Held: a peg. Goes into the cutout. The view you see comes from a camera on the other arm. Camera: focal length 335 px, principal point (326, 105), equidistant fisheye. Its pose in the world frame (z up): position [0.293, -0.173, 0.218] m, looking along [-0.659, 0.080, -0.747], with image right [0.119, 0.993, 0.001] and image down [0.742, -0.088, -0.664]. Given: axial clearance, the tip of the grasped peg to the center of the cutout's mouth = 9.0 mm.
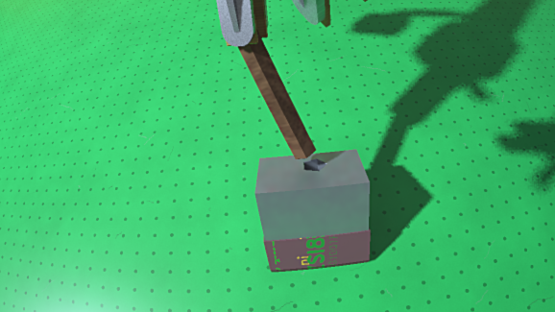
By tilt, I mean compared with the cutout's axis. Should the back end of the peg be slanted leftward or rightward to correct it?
It should be slanted rightward.
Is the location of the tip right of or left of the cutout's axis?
Left
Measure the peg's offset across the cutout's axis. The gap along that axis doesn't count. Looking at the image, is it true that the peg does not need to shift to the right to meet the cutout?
No
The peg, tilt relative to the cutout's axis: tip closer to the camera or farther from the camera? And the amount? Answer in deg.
3° closer
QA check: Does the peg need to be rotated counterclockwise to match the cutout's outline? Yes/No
Yes
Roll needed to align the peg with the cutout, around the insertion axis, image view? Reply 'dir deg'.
ccw 15
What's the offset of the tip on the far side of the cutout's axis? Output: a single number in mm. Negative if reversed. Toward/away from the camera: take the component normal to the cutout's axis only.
-0.1
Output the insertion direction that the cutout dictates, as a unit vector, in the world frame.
[0.46, 0.00, -0.89]
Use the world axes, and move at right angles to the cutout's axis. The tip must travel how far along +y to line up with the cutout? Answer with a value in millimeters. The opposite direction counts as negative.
4.6
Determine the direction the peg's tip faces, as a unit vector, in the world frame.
[0.48, 0.34, -0.81]
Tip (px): (305, 153)
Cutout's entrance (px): (314, 165)
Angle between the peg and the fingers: 19°
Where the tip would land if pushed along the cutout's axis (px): (307, 165)
